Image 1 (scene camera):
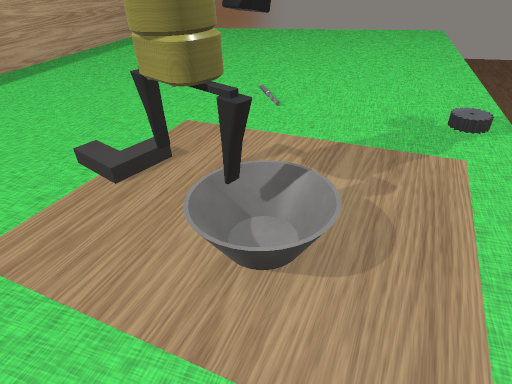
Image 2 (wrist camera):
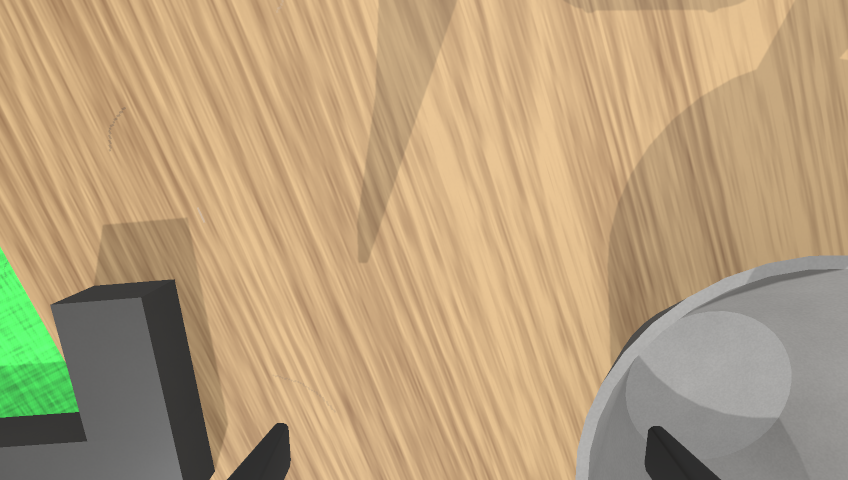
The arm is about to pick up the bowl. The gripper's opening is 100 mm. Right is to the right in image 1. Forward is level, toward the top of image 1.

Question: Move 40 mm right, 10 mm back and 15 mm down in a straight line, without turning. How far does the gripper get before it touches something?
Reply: All the way
